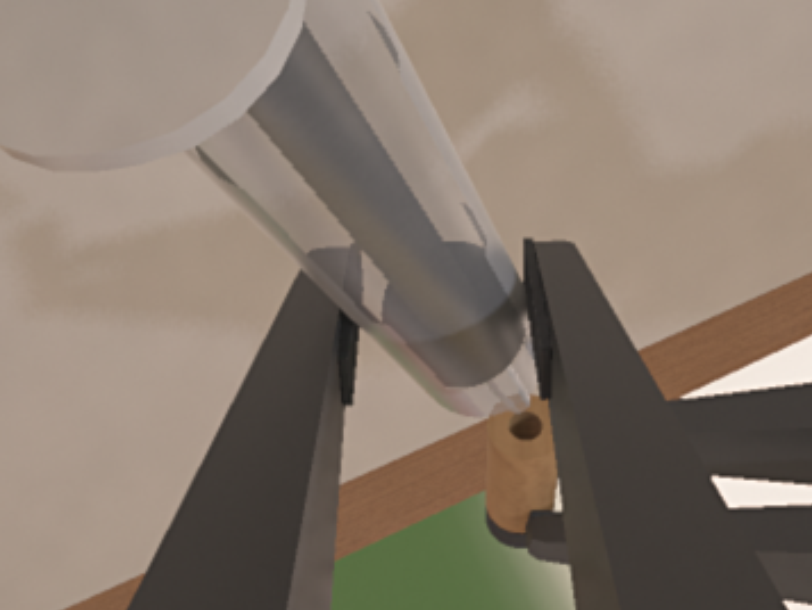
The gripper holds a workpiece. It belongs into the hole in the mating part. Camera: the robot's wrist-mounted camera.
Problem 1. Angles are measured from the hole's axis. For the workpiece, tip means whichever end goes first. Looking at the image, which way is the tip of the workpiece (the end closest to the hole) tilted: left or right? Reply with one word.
right
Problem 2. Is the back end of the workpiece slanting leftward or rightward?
It slants leftward.
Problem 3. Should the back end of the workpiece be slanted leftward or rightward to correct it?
It should be slanted rightward.
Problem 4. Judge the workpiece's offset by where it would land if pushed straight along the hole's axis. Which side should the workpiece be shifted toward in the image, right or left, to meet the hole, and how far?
Right, 1.2 mm
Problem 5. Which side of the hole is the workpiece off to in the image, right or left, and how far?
Left, 1.2 mm
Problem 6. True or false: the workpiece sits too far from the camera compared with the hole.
False
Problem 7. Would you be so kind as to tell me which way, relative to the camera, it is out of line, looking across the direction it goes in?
Toward the camera
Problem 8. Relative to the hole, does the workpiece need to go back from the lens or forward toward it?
Back from the lens, 1.5 mm.
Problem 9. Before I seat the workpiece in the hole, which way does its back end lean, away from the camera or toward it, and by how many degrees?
Toward the camera, by 20 degrees.
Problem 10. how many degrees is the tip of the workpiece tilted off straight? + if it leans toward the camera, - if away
-20°
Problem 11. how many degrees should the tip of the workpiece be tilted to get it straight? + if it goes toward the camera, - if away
+20°
